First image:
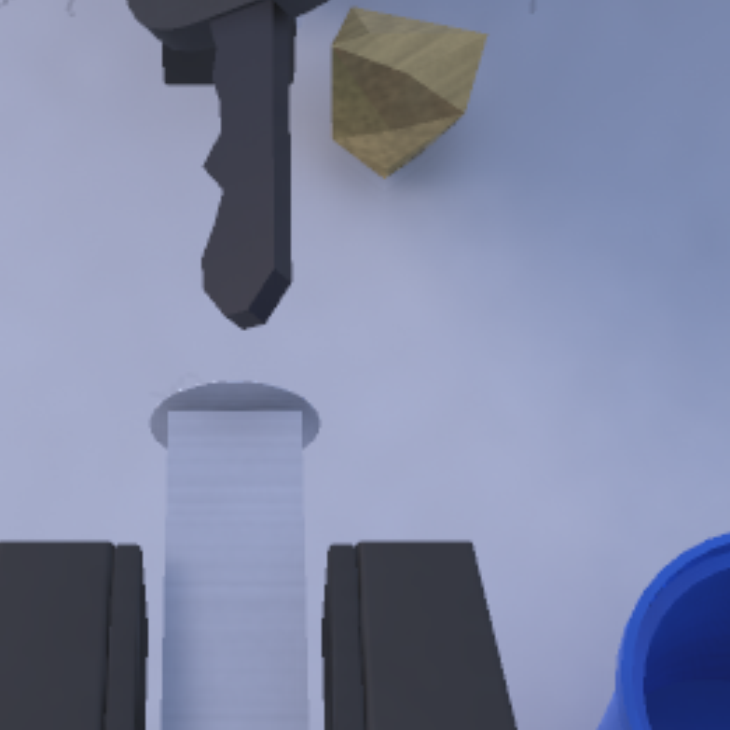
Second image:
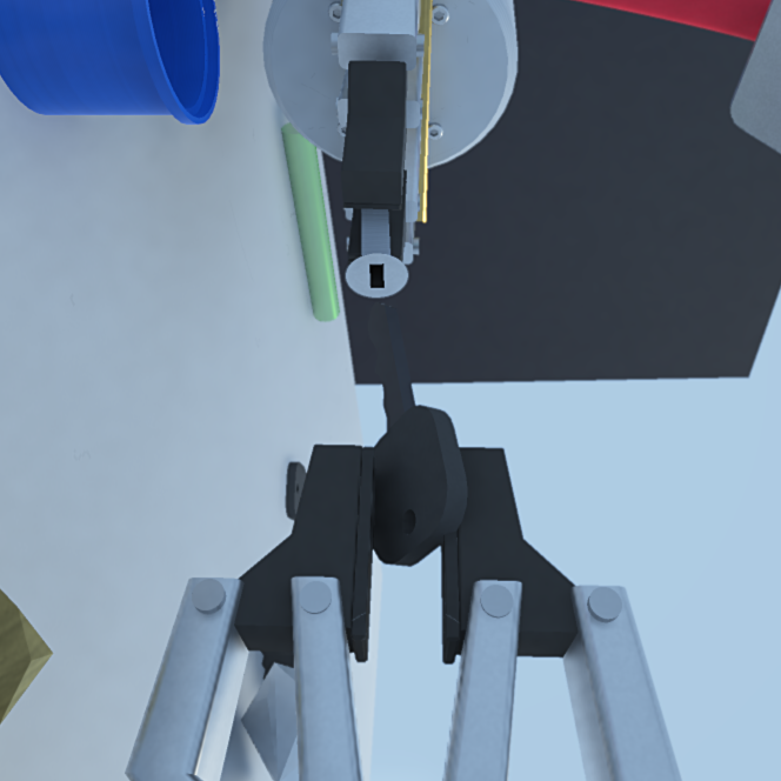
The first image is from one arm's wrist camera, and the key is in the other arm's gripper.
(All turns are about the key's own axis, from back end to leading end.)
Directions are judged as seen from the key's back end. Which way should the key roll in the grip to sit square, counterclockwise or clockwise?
Counterclockwise
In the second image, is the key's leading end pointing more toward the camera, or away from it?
Away
